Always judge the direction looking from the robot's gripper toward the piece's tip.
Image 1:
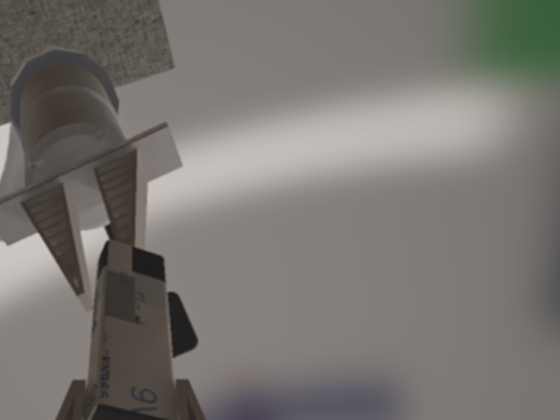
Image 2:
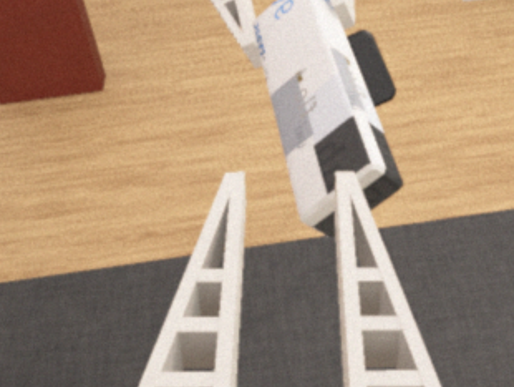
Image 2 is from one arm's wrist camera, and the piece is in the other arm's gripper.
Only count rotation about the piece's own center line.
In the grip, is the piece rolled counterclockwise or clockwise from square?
Clockwise
